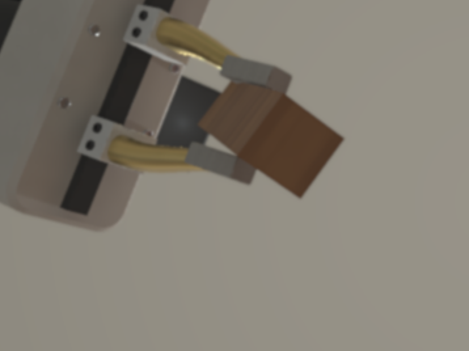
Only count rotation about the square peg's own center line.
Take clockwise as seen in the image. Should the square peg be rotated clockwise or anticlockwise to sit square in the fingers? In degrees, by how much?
Anticlockwise, 14 degrees

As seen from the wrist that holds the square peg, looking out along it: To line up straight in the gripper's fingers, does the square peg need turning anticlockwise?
No

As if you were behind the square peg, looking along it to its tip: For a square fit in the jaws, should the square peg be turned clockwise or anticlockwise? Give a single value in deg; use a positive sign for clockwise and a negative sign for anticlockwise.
14

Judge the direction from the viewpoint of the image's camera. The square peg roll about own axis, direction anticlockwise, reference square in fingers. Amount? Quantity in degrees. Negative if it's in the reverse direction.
-14
